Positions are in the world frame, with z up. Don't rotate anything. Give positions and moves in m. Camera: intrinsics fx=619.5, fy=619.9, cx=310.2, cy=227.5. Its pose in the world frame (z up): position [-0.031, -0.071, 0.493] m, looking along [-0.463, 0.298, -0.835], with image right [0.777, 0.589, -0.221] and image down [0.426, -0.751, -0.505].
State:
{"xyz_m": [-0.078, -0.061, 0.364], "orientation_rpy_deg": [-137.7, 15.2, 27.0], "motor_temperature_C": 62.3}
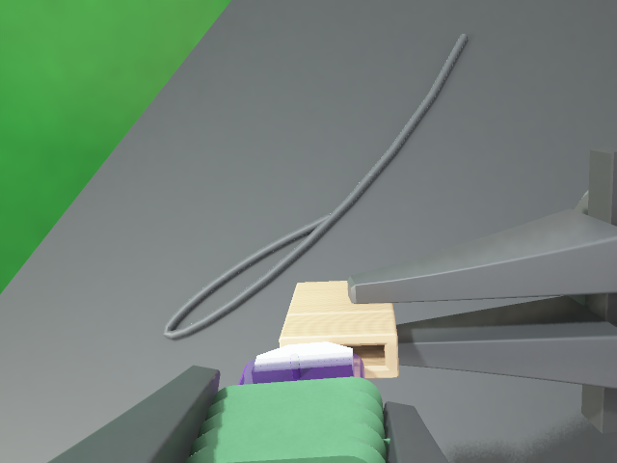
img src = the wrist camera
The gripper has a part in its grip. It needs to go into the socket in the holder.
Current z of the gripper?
0.364
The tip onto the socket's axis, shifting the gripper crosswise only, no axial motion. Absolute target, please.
[-0.071, -0.058, 0.361]
